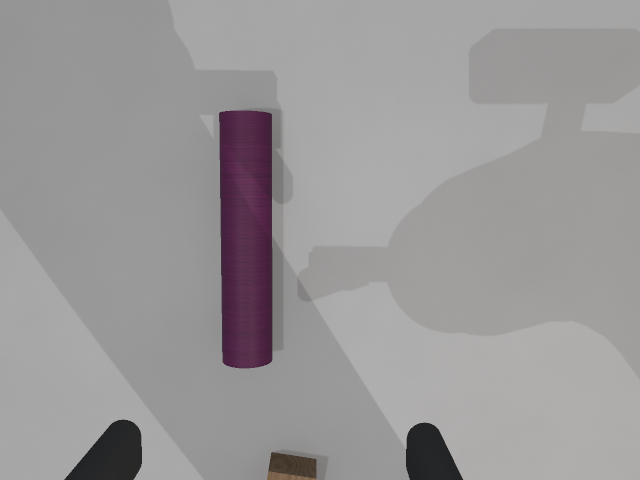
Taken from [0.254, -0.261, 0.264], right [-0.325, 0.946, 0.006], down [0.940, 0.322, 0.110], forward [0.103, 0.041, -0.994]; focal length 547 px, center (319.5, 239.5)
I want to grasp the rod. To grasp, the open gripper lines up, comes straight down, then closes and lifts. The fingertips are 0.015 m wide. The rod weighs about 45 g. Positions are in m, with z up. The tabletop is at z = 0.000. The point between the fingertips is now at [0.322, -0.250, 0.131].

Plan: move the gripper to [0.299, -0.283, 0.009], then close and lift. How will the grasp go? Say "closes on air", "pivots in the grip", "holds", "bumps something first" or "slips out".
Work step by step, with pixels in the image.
Open fingertips: [170, 253] and [313, 255]
Their height above the table: 0.009 m
Way in: clear.
The fingers overlap it by 0.014 m from their tips.
Width at the pads: 0.023 m
Once gripped, the pads press on it head-on.
Weight: about 45 g
Center of mass: [246, 239], 0.008 m horizontally from the middle of where it's gripped
The pads can hold that.
Answer: holds

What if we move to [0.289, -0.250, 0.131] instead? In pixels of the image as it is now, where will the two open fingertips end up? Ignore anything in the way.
[182, 325] and [451, 328]

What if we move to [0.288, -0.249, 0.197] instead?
[63, 454] and [584, 459]

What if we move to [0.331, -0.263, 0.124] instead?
[94, 446] and [343, 448]

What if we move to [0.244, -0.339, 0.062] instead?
[27, 80] and [215, 83]

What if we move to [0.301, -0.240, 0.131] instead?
[206, 382] and [472, 384]

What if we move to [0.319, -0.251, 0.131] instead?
[139, 434] and [403, 437]
